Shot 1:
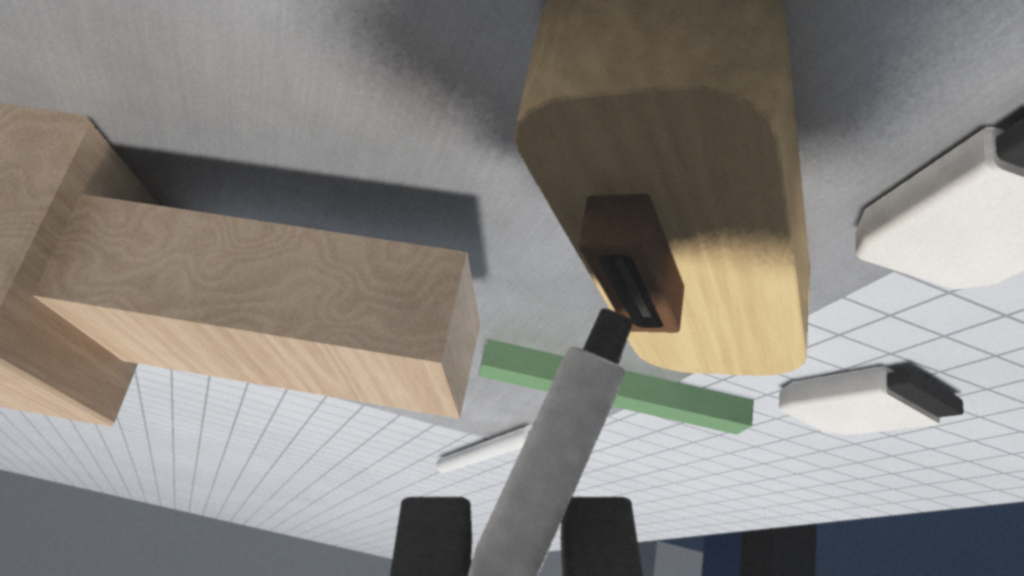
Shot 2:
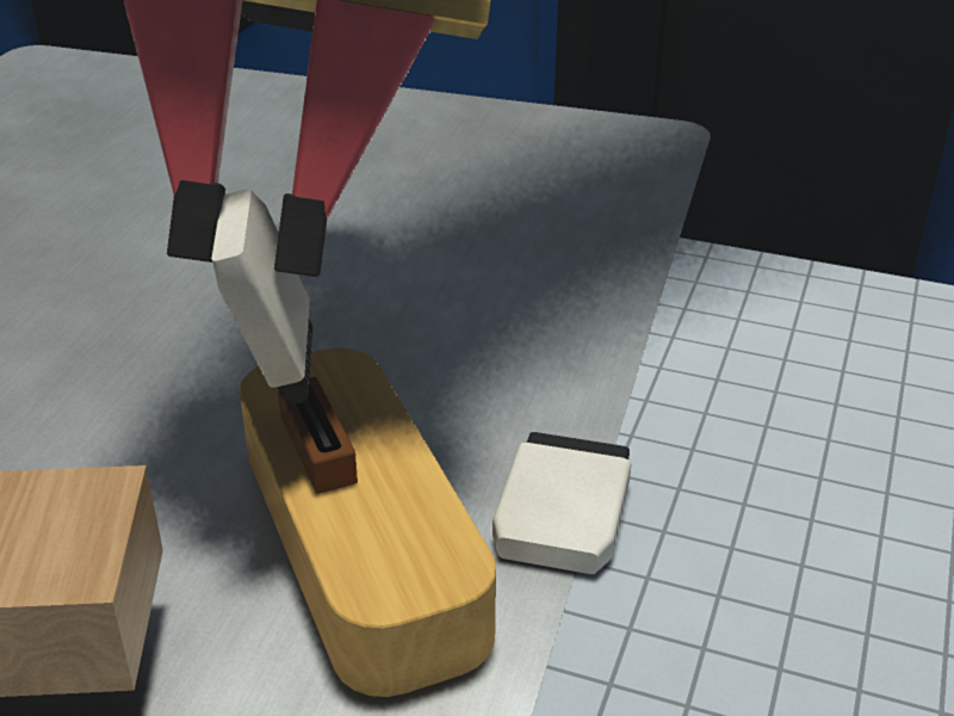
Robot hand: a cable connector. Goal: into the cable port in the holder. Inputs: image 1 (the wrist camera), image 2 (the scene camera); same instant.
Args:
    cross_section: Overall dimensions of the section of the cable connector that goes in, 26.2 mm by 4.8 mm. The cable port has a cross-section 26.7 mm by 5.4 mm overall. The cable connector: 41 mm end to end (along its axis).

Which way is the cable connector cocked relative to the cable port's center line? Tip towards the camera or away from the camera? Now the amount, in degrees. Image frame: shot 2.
5.2° away
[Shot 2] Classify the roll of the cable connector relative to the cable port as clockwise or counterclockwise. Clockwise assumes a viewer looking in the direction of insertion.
clockwise
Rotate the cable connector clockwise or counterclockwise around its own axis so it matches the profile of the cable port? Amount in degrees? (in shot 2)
20.2° counterclockwise
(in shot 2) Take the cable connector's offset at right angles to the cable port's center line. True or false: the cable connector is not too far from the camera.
False
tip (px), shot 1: (611, 336)
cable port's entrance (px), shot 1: (633, 294)
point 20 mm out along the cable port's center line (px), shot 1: (617, 411)
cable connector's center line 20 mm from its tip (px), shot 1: (556, 459)
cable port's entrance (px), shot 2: (314, 416)
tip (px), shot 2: (301, 363)
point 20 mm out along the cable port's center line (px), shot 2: (307, 345)
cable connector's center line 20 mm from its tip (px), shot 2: (269, 299)
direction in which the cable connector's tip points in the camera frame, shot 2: [0.25, 0.71, 0.66]
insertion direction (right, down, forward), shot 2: [0.00, 0.82, 0.58]
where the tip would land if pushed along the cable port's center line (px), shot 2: (304, 400)
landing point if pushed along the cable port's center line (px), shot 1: (620, 274)
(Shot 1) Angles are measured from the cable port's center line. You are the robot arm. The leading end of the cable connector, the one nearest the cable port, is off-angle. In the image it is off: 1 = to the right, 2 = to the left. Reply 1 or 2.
1
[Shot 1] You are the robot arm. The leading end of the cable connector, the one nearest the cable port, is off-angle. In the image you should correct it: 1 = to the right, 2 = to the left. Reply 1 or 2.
2
